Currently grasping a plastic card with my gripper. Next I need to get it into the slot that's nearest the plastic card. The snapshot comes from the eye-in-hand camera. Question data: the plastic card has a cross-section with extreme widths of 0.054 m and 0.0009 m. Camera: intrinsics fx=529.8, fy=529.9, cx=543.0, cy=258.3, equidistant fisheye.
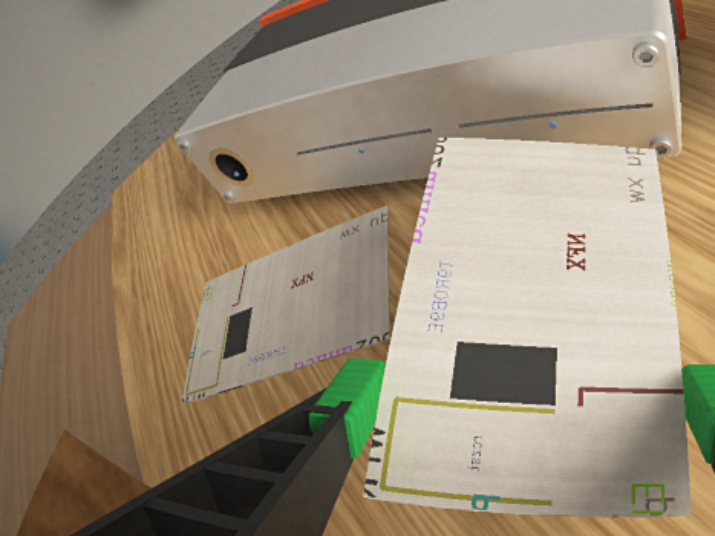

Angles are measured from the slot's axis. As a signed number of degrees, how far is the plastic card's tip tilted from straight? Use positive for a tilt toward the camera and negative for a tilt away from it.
-2°
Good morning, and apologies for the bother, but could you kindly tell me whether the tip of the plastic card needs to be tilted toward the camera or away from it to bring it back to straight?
Toward
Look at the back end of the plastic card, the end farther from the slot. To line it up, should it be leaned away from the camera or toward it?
Away
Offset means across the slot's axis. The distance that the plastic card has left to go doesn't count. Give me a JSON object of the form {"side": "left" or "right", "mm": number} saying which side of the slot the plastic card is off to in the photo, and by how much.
{"side": "right", "mm": 1}
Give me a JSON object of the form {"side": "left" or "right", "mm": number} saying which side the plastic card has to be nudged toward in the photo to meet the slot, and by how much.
{"side": "left", "mm": 1}
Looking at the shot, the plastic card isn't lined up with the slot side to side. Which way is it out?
Right
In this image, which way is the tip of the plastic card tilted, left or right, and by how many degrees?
Left, 6 degrees
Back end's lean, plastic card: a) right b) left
a
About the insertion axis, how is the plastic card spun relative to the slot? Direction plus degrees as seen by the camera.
CW 17°
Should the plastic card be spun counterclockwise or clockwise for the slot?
Counterclockwise
